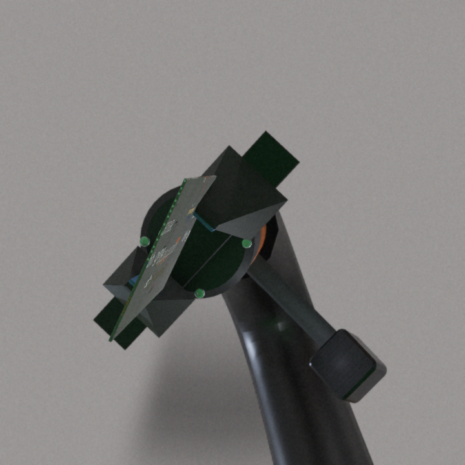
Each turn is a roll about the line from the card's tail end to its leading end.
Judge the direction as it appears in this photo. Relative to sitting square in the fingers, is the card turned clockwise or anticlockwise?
anticlockwise
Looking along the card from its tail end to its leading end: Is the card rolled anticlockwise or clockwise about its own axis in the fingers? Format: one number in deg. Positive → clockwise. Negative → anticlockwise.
17
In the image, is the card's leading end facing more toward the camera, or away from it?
toward
